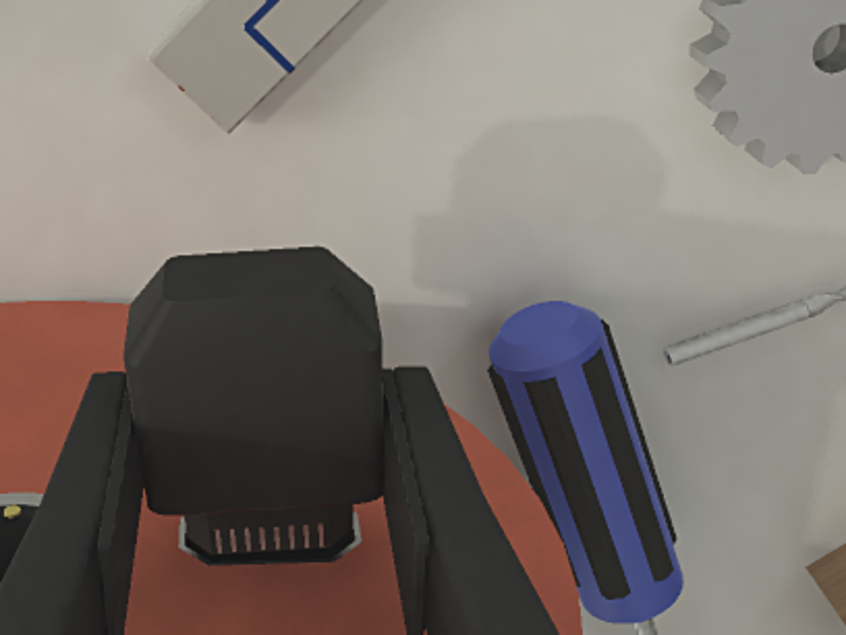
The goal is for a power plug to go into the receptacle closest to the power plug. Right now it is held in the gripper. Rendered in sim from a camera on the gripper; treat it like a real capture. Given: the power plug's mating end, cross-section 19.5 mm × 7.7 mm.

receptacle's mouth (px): (270, 538)
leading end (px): (270, 529)
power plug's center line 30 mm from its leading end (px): (251, 316)
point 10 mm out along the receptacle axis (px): (269, 467)
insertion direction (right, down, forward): [0.01, 0.89, 0.45]
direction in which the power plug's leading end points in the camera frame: [0.06, 0.82, 0.57]
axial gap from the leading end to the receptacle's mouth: 2.0 mm
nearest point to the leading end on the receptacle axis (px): (269, 524)
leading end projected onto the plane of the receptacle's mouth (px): (270, 543)
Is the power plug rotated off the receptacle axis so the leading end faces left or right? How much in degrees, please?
right, 3 degrees
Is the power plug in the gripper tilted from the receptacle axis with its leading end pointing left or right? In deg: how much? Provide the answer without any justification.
right, 3 degrees
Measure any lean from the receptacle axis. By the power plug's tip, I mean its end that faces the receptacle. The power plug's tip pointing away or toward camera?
away
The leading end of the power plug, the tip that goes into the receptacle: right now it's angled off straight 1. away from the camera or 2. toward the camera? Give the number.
1
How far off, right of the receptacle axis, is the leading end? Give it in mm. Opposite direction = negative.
0.1
